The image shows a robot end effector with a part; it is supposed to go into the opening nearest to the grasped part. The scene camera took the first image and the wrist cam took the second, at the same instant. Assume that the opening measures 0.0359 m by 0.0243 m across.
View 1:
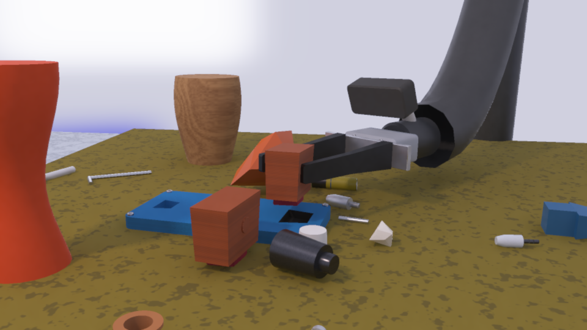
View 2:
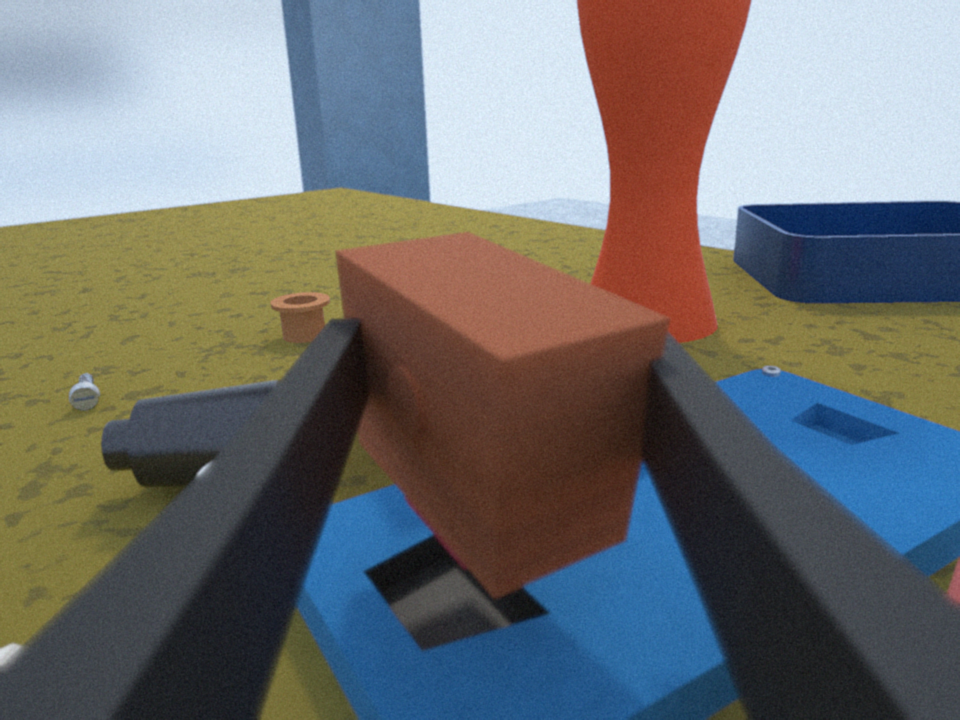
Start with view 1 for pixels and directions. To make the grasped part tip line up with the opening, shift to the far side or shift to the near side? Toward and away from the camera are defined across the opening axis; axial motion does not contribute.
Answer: near side
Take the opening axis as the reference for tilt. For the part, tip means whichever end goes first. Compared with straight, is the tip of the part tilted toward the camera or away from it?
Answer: The tip is tilted 4° toward the camera.
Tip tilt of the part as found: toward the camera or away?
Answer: As found, the tip is tilted 4° toward the camera.
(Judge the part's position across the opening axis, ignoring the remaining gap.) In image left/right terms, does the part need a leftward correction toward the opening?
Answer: No
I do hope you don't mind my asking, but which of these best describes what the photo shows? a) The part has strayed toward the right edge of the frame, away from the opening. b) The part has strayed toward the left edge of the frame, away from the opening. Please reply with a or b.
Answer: b
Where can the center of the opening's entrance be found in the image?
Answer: [297, 216]
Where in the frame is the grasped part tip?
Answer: [289, 202]
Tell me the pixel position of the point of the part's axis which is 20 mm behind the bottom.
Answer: [289, 179]
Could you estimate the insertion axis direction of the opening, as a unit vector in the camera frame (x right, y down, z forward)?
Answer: [-0.01, 0.97, 0.24]
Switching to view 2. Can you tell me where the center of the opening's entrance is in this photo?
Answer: [446, 584]
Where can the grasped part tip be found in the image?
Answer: [478, 518]
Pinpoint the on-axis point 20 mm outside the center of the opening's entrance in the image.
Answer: [441, 496]
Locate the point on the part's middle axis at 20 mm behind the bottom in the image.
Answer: [479, 428]
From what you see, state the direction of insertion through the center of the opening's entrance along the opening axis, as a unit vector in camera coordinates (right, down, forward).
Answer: [0.03, 0.94, 0.34]
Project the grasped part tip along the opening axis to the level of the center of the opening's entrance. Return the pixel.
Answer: [480, 573]
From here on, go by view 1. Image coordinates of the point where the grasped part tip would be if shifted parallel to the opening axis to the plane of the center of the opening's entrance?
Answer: [289, 215]
